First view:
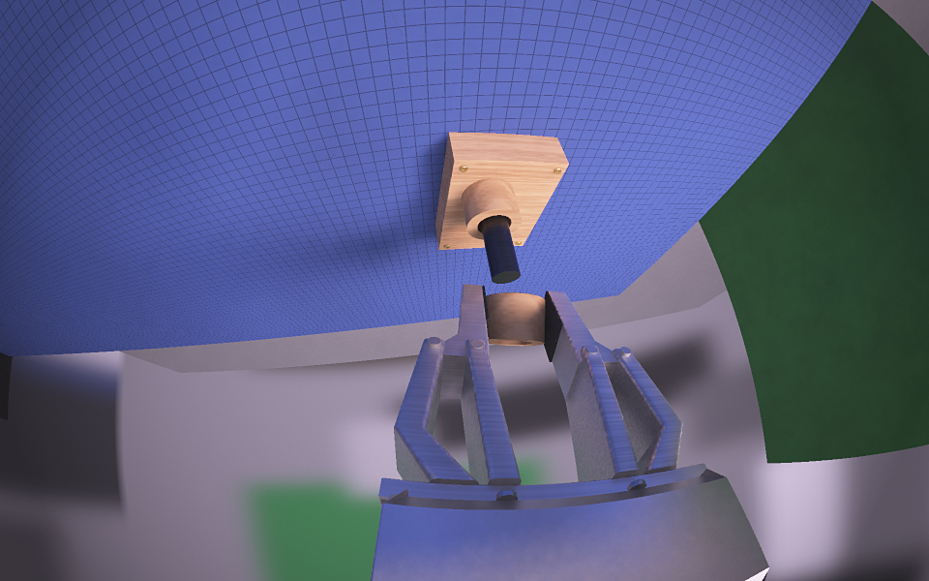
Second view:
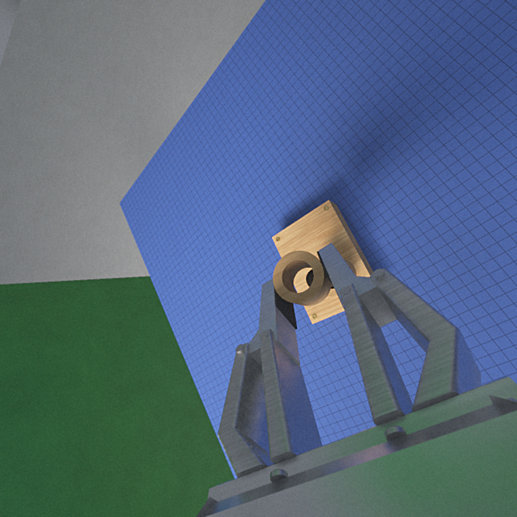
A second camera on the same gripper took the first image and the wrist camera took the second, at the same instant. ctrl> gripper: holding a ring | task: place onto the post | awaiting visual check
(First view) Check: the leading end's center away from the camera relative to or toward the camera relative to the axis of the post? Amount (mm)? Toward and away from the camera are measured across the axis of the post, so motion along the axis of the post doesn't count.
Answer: Toward, 0.1 mm

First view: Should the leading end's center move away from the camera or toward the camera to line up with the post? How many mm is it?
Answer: Away, 0.1 mm

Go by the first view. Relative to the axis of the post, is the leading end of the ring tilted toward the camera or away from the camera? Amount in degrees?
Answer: Toward, 5 deg

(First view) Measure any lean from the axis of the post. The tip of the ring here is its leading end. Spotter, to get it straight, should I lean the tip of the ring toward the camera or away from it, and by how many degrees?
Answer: Away from the camera, 5°

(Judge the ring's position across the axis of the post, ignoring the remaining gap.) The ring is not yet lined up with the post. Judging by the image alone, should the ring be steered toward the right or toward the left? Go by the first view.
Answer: Toward the left

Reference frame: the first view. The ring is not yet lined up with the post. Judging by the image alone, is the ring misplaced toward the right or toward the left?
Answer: Toward the right

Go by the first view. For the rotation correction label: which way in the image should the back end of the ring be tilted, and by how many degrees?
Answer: Right, 13°

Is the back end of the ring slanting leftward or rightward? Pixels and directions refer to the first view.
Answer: It slants leftward.

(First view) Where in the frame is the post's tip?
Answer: (506, 277)

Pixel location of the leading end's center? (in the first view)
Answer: (514, 300)

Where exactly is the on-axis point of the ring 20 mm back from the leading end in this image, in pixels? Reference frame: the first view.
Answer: (512, 340)

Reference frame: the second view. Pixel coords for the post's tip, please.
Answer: (316, 279)

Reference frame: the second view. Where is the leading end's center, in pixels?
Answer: (307, 282)

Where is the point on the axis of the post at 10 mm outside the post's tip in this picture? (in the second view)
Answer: (310, 280)

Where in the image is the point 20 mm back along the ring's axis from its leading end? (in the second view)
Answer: (298, 276)

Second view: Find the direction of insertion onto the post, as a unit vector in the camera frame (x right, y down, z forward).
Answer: [0.52, -0.01, 0.85]

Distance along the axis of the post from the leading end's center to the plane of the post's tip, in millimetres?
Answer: 12.7 mm

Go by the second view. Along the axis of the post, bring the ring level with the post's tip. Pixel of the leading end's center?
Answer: (314, 280)

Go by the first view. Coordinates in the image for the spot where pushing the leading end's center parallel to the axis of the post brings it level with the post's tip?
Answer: (509, 276)
